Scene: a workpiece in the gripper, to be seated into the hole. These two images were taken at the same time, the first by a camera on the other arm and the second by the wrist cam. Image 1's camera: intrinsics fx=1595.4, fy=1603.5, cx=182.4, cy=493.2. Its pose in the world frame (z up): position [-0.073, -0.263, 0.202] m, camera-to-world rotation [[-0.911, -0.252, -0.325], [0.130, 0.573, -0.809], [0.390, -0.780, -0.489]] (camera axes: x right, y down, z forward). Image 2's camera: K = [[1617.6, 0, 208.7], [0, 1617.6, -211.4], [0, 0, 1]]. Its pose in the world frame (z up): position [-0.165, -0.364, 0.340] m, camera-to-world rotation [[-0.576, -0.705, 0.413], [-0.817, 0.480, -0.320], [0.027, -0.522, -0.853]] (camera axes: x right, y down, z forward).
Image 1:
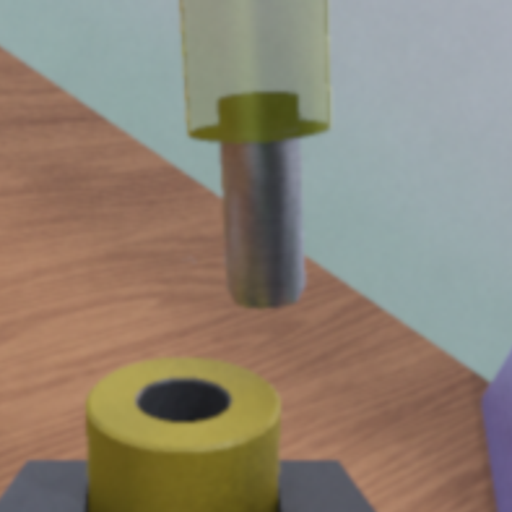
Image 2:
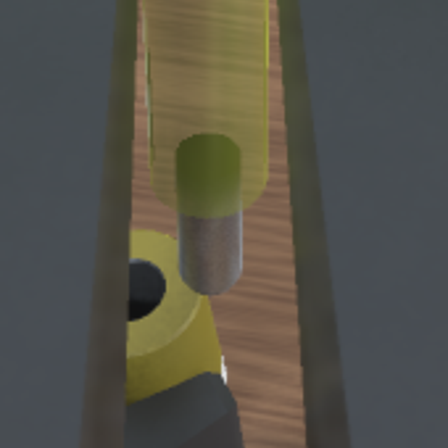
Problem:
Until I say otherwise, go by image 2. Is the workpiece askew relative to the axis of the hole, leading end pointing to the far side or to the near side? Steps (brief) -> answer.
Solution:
Leading end at (210, 275)
30 mm back along its center line: (206, 82)
If it were straight, that would be at (171, 110)
The difference has a component of 20.2 px to the far side
At about 6.87 px/mm, that's 20.2 / 6.87 = 2.9 mm
Its tail end leans asin(2.9 / 30) = 6° that way, so its leading end points to the near side
Final answer: near side
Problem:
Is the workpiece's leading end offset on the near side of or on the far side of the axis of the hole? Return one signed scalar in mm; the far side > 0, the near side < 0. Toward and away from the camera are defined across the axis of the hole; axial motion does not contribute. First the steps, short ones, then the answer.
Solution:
Image 2: leading end at (210, 275), hole at (129, 289)
Image 1: leading end at (266, 300), hole at (183, 399)
Let g be the gap along the axis, d the offset away from image 2's camera, and s the offset to the right in image 2
s ≈ 9.9 mm
In image 2 it looks -1.4 mm out along the axis: 0.6 g + 0.8 d - 0.03 s = -1.4
In image 1 it looks 9.6 mm out along the axis: 0.88 g + 0.1 d + 0.46 s = 9.6
Solving: g = 6.4 mm, d = -6.2 mm
Final answer: -6.2
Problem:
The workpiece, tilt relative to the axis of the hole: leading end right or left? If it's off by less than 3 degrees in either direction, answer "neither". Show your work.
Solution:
Leading end at (210, 275)
30 mm back along its center line: (206, 82)
If it were straight, that would be at (171, 110)
The difference has a component of 42.3 px right
At about 9.14 px/mm, that's 42.3 / 9.14 = 4.6 mm
Its tail end leans asin(4.6 / 30) = 9° that way, so its leading end points left
Final answer: left
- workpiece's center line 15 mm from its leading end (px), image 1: (259, 143)
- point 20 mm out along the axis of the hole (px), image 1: (184, 198)
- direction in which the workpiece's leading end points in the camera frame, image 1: [0.06, 0.93, 0.37]
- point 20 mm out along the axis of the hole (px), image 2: (100, 188)
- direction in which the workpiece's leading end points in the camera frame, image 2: [0.01, 0.86, 0.50]
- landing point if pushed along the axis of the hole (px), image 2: (217, 307)
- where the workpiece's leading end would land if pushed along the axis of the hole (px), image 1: (264, 359)
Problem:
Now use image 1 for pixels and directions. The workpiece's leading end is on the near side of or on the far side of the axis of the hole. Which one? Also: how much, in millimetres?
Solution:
8.6 mm to the far side
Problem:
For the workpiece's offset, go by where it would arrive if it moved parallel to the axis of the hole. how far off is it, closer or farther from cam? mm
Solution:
farther, 8.6 mm
